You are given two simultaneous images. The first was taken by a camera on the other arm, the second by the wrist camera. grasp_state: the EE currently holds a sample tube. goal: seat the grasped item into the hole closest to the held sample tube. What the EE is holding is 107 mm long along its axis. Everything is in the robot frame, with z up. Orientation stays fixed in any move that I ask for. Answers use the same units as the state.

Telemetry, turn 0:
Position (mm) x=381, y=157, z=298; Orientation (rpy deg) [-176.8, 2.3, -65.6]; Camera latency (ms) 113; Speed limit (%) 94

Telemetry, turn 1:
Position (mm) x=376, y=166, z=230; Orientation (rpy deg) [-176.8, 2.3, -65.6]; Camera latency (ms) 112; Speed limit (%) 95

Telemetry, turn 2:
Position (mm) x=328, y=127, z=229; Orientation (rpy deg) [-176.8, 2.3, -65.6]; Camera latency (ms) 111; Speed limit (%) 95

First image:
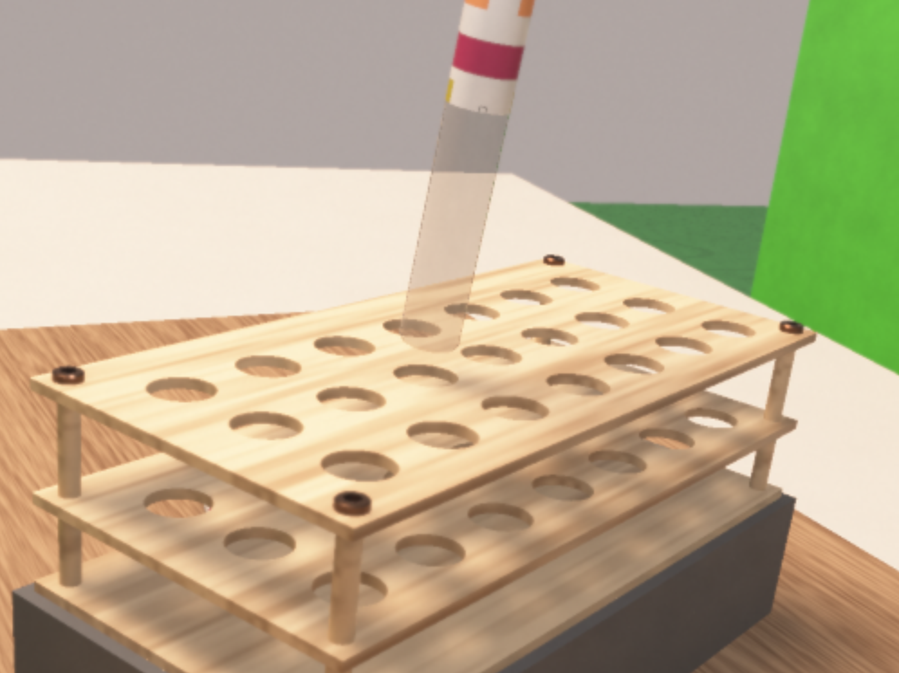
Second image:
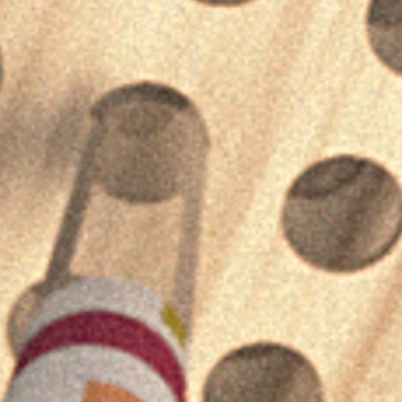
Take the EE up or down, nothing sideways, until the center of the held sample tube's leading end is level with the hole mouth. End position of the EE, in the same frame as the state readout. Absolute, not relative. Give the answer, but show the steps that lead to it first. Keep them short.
Now at x=328, y=127, z=229
Move by x=0, y=0, z=-8
x: 328 + 0 = 328
y: 127 + 0 = 127
z: 229 - 8 = 221
Answer: x=328, y=127, z=221

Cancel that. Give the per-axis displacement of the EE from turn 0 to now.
x=-53, y=-30, z=-69
